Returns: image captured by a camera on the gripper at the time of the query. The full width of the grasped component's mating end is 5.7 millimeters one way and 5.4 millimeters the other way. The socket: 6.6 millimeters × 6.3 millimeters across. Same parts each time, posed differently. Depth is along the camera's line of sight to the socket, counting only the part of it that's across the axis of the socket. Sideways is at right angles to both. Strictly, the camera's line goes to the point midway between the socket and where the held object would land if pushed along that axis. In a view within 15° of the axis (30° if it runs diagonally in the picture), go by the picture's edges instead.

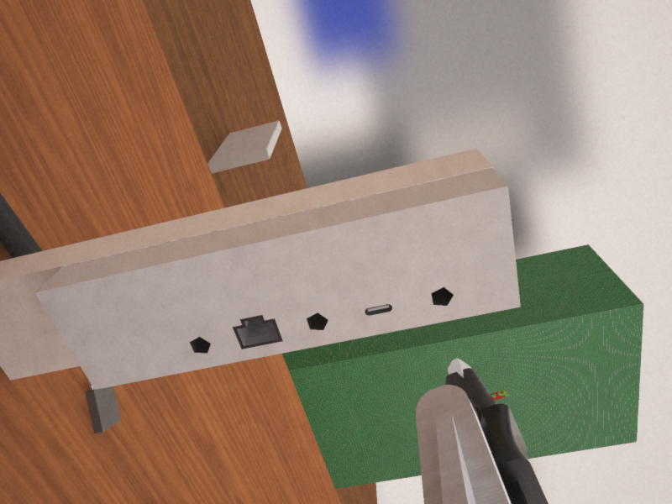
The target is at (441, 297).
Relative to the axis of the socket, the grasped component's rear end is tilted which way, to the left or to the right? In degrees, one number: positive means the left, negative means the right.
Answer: +1
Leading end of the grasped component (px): (456, 362)
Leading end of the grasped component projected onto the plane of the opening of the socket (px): (437, 298)
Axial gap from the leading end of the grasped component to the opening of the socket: 30 mm

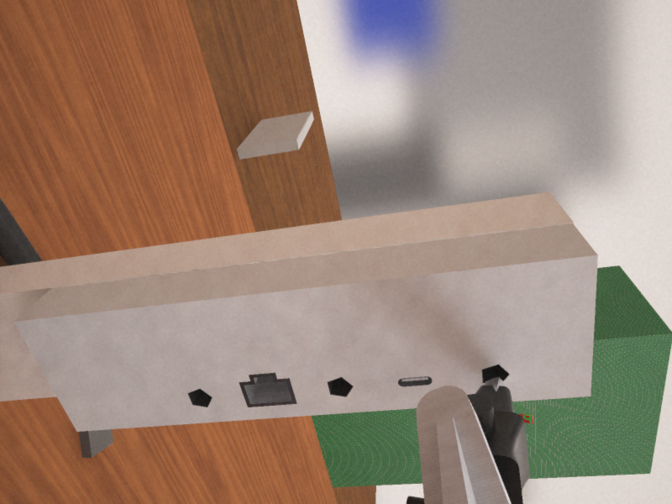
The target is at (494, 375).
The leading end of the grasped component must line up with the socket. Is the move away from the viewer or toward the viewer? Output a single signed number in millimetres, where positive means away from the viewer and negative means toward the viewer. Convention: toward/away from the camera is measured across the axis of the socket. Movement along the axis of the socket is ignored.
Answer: -1
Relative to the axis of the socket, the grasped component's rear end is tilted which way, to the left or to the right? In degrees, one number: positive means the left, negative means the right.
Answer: +14
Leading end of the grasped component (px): (497, 381)
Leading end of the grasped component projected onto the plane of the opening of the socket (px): (497, 379)
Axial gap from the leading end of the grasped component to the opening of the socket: 1 mm

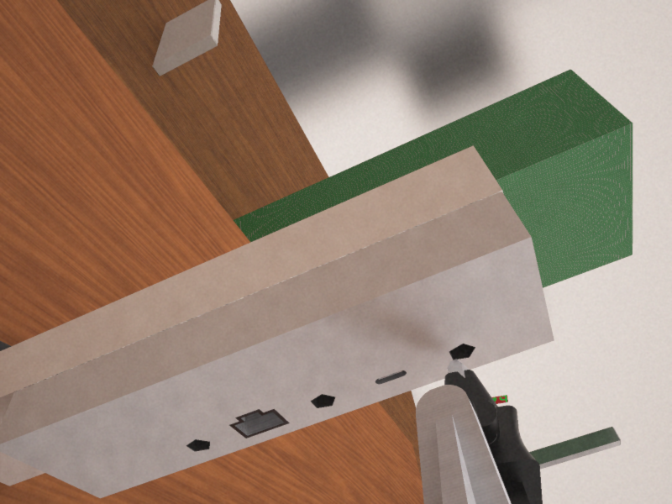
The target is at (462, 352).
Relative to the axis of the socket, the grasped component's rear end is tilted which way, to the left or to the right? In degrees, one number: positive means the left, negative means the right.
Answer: +2
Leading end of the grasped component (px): (455, 362)
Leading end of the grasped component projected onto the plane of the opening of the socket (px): (451, 353)
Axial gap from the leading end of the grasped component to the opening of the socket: 3 mm

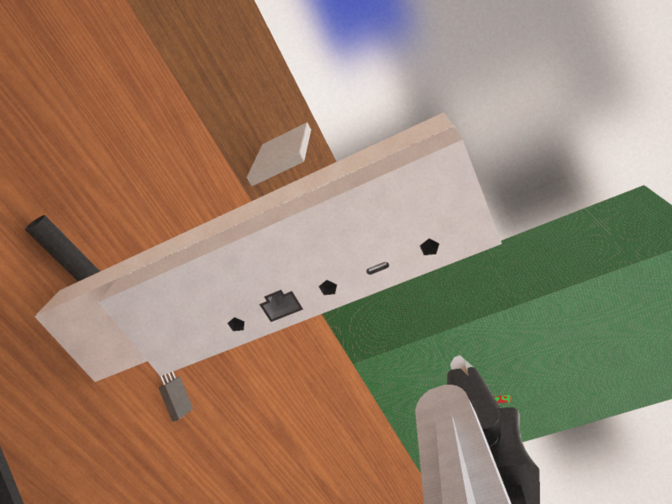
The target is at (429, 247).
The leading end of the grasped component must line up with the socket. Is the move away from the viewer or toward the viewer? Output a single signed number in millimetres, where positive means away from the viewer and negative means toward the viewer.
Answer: -2
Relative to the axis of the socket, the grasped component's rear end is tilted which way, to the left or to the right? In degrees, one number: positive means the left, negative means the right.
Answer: +1
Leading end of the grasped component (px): (458, 359)
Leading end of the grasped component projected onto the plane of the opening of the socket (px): (429, 253)
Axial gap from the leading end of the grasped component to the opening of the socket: 55 mm

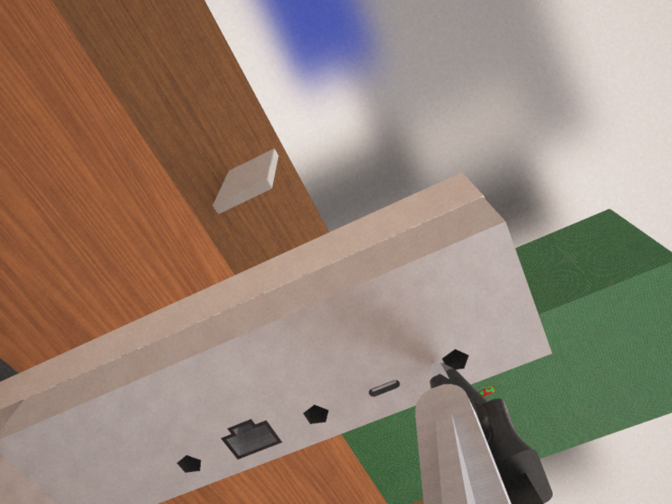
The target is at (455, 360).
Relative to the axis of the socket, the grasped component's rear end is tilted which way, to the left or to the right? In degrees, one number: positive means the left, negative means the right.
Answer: -6
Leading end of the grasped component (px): (436, 364)
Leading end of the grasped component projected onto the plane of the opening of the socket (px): (436, 362)
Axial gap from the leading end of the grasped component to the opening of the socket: 1 mm

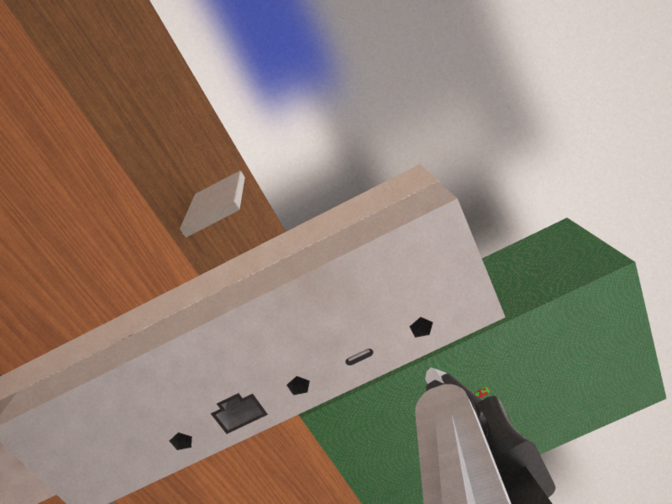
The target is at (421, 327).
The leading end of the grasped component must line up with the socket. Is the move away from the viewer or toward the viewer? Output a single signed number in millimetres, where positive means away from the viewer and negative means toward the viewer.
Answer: -1
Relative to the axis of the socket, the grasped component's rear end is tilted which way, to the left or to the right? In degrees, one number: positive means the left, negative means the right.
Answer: -5
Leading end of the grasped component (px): (431, 371)
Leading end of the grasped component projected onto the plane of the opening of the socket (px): (414, 335)
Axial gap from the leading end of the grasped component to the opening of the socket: 17 mm

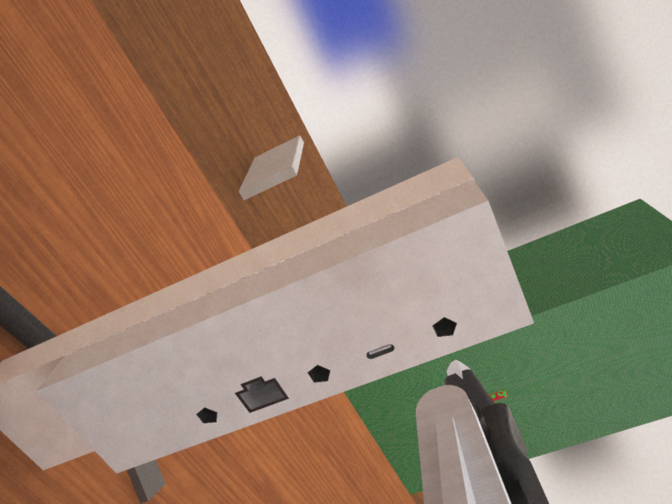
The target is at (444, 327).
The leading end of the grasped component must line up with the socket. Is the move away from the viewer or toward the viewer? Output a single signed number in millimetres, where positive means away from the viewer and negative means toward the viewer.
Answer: 0
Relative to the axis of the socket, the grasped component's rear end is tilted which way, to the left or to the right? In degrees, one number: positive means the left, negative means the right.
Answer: 0
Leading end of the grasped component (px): (455, 363)
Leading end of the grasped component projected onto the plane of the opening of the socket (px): (444, 327)
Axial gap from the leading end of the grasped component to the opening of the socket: 15 mm

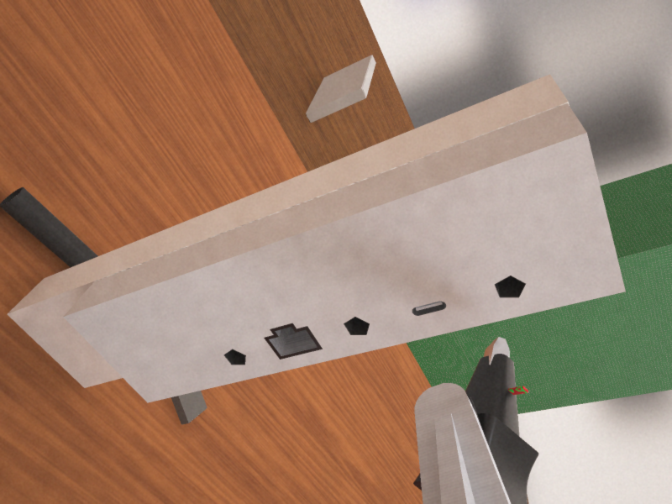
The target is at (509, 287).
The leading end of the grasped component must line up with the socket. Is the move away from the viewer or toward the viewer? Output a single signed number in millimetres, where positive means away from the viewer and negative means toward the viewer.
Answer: -10
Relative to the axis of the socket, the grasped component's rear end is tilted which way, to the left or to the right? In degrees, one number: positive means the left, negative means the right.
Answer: +15
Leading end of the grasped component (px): (500, 340)
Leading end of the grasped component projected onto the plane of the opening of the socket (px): (497, 321)
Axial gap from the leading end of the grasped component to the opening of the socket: 6 mm
